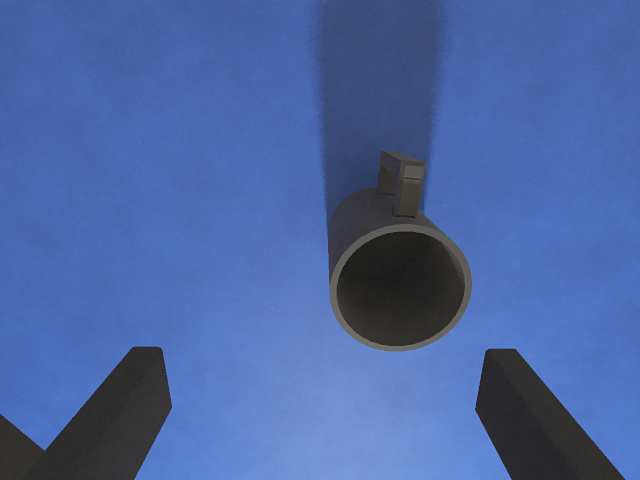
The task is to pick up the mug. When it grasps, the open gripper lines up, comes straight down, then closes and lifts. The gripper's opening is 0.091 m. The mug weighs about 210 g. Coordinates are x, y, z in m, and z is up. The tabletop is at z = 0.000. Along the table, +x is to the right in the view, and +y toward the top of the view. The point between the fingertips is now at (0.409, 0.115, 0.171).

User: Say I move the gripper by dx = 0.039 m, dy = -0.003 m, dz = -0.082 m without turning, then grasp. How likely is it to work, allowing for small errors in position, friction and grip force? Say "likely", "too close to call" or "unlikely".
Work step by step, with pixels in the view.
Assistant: Open fingertips: (310, 274) and (487, 275)
Their height above the table: 0.089 m
Way in: clear.
The fingers overlap it by 0.007 m from their tips.
Width at the pads: 0.070 m
Once gripped, the pads press on it head-on.
Weight: about 210 g
Center of mass: (384, 244), 0.001 m horizontally from the middle of where it's gripped
The pads can hold that.
Answer: likely

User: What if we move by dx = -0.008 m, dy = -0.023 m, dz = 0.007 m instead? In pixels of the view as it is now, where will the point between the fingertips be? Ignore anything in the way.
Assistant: (295, 461)

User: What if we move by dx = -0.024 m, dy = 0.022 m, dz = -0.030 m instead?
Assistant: (254, 268)

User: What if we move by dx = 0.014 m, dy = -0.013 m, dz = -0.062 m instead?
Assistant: (353, 310)

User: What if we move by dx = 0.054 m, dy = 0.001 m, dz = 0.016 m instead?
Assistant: (542, 424)
